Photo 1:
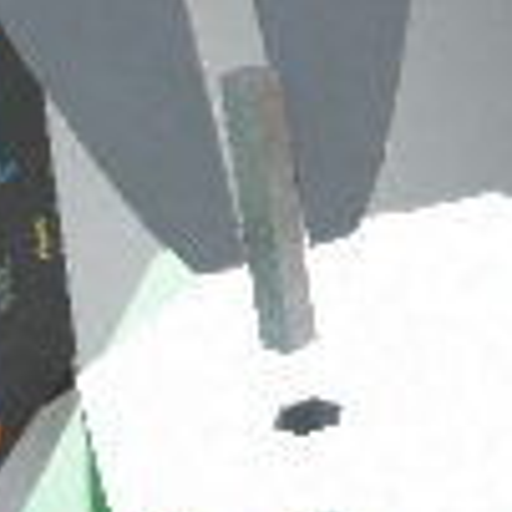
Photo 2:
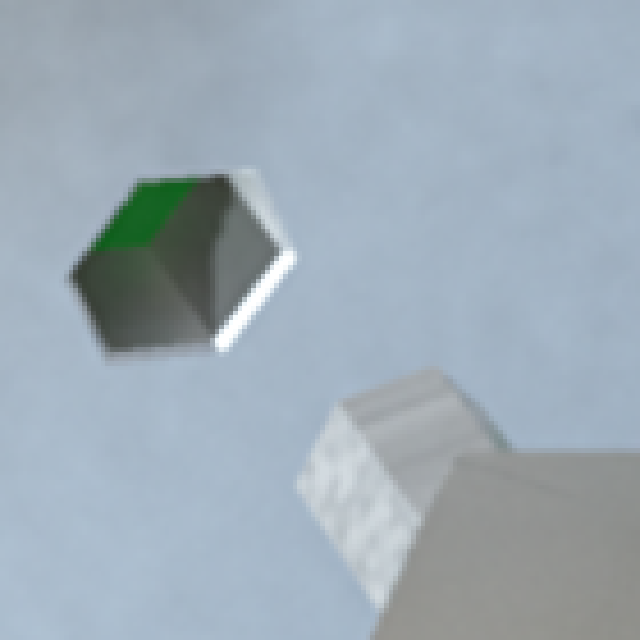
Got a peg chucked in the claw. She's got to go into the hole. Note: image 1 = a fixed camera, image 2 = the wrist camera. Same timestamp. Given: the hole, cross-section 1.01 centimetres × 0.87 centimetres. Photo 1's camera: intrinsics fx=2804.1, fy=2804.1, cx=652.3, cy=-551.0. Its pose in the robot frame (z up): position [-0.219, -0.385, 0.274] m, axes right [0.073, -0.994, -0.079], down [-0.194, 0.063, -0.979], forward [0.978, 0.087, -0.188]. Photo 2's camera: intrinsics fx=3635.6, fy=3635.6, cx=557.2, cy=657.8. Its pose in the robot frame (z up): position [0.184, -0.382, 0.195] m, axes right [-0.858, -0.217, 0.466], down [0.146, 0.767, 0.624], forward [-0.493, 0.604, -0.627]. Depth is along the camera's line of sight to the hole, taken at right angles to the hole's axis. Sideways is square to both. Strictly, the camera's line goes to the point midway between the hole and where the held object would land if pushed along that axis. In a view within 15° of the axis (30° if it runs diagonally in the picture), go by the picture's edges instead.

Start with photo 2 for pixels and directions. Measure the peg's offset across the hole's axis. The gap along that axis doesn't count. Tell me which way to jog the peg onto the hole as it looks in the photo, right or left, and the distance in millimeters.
Left, 2.6 millimeters
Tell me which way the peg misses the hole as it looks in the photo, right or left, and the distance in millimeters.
Right, 2.6 millimeters
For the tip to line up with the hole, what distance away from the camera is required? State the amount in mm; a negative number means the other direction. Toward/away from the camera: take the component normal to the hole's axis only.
-2.6
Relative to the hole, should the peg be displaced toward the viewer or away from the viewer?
Toward the viewer
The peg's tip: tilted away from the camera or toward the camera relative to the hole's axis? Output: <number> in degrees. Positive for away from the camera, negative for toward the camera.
-2
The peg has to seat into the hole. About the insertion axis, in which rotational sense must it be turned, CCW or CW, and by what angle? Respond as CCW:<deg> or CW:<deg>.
CW:17
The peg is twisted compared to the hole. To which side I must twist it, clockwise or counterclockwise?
Clockwise
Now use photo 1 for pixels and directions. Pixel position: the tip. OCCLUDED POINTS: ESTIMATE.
[288, 338]
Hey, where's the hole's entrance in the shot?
[307, 415]
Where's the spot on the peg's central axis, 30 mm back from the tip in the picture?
[256, 126]
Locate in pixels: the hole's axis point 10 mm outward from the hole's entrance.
[300, 346]
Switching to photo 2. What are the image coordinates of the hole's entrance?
[181, 267]
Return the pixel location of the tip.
[392, 449]
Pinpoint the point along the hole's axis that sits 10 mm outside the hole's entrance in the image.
[280, 404]
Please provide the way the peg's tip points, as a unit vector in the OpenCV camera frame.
[-0.46, -0.65, 0.60]
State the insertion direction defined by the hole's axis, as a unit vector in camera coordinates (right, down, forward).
[-0.47, -0.62, 0.63]
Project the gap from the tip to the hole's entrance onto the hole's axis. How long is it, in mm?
13.2 mm
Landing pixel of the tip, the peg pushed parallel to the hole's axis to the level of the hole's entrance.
[257, 268]
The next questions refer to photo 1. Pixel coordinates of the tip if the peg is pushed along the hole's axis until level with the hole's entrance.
[299, 430]
